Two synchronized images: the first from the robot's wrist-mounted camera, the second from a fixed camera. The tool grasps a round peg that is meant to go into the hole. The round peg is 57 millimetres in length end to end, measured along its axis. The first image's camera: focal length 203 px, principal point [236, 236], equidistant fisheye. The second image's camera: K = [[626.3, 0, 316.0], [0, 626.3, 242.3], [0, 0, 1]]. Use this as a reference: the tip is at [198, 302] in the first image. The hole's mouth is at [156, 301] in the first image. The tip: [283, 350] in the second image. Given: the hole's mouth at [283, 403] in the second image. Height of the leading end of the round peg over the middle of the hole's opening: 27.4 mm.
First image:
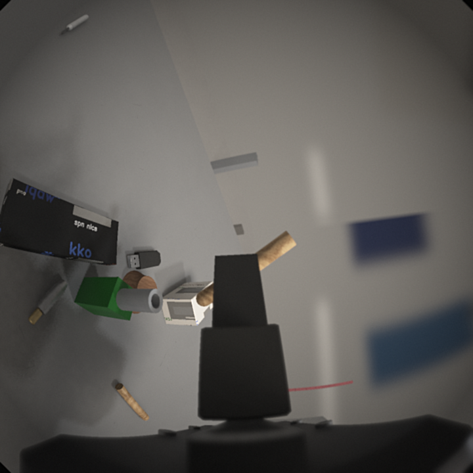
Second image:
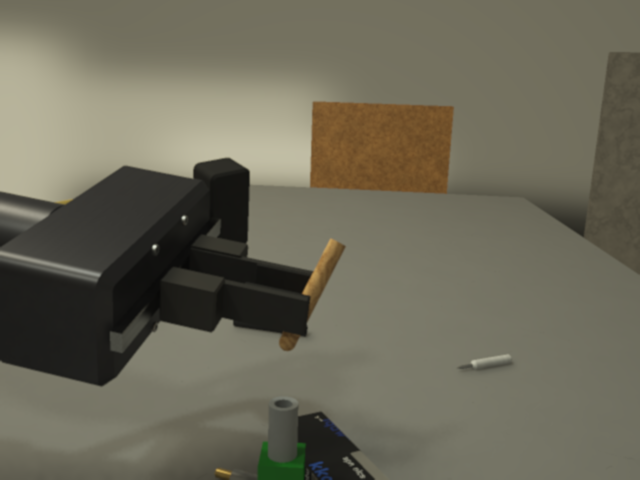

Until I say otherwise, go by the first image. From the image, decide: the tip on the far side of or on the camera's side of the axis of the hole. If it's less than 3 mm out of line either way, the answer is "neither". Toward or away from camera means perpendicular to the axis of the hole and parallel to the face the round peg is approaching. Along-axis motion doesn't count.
neither

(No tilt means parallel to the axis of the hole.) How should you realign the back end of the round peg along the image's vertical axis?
Tilt it down

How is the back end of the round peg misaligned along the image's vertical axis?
Tilted up
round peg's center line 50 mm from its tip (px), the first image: [279, 246]
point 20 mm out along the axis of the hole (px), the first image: [185, 301]
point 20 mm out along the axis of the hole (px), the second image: [284, 364]
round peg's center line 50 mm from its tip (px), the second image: [331, 255]
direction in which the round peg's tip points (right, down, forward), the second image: [-0.45, 0.89, -0.04]
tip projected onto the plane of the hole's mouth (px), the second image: [282, 403]
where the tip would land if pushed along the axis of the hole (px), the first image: [155, 302]

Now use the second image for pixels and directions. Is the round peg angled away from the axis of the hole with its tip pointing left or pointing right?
left

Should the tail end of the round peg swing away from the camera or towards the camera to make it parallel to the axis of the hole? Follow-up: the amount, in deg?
towards, 15°

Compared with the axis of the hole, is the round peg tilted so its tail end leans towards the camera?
no
